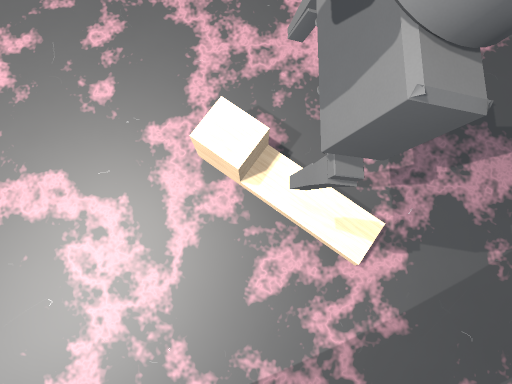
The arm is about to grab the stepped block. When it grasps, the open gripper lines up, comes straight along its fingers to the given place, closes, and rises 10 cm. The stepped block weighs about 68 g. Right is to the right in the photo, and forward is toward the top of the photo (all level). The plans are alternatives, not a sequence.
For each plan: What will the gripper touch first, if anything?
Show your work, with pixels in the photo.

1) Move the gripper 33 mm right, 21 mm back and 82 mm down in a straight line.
Path of the gripper's tip: (296, 106) to (328, 177)
Height above the table: 89 mm to 7 mm
After 84 mm, a finger hits the stepped block at (334, 232).
Answer: The stepped block

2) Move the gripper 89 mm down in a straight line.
Path of the gripper's tip: (296, 106) to (285, 155)
Height above the table: 89 mm to 0 mm
After 77 mm, a finger hits the stepped block at (292, 206).
Answer: The stepped block
